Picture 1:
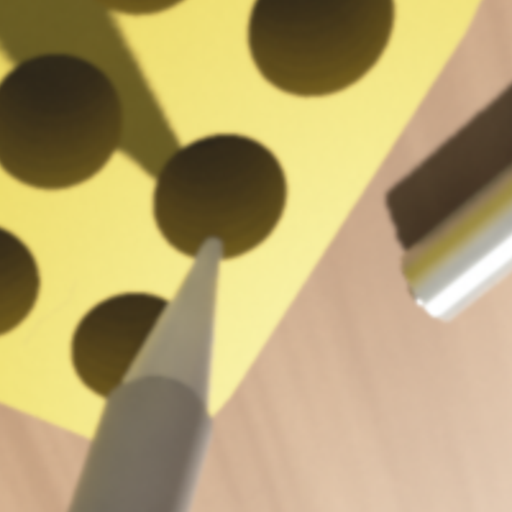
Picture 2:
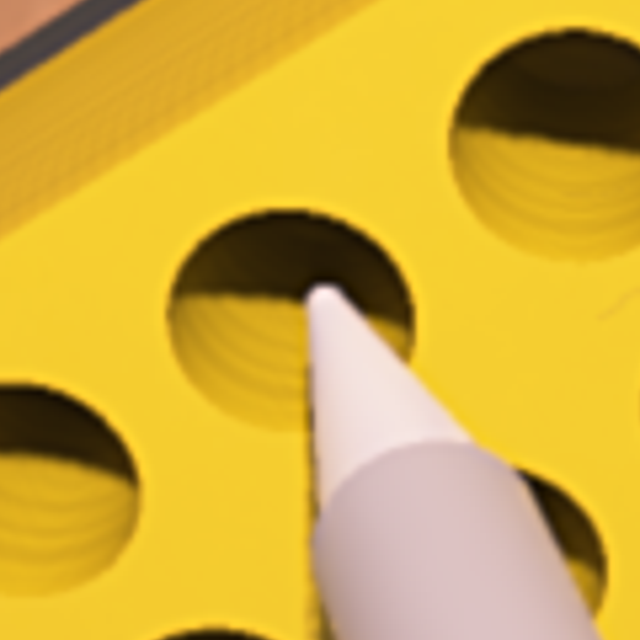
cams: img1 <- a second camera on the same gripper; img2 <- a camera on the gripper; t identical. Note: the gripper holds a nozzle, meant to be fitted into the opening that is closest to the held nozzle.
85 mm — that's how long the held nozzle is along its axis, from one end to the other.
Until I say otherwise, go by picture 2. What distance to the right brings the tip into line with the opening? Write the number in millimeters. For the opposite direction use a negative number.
-1.6
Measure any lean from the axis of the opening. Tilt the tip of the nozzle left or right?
Right
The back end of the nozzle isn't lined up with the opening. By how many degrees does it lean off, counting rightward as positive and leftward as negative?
+15°
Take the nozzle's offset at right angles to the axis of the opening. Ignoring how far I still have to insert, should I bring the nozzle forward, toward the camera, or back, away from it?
I should bring it back.
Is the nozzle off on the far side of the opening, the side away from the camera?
No
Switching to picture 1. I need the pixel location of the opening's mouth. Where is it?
[219, 199]
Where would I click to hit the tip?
[212, 246]
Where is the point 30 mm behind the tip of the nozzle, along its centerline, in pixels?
[154, 431]
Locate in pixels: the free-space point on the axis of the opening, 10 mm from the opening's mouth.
[224, 245]
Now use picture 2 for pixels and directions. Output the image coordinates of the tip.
[324, 303]
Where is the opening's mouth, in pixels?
[291, 321]
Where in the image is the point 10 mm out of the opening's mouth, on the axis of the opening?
[271, 399]
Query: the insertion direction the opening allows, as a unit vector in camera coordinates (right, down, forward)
[-0.03, -0.36, 0.93]
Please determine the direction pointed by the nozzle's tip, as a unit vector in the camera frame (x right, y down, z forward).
[-0.30, -0.35, 0.89]
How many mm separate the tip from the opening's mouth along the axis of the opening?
3.4 mm
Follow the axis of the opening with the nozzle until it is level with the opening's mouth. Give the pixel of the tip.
[330, 278]
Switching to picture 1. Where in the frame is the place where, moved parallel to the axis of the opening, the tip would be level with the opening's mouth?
[211, 230]
